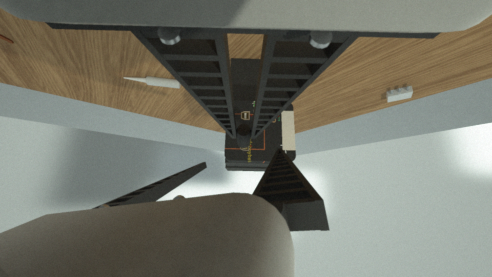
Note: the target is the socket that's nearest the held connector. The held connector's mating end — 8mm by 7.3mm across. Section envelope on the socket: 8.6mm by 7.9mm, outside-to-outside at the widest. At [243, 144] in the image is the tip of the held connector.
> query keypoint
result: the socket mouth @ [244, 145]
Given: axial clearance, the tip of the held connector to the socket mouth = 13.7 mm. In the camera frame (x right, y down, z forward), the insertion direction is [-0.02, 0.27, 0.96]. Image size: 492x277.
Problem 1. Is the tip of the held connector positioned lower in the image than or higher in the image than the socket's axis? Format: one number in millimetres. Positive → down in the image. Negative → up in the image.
2.3
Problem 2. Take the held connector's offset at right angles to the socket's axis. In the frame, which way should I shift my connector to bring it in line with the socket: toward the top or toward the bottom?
top
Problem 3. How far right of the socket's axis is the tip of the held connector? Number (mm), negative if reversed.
-1.1
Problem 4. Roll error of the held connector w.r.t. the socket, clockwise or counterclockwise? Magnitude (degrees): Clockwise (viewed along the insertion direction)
Unclear from this view: probably between 22 degrees clockwise and 11 degrees counterclockwise. I'd look again from closer, or from another side.
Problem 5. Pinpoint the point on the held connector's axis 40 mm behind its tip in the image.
[243, 132]
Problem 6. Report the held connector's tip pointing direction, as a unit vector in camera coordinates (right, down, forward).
[-0.01, 0.27, 0.96]
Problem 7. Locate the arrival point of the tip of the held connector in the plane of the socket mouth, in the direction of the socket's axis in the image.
[243, 147]
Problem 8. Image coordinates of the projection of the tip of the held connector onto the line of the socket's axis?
[244, 142]
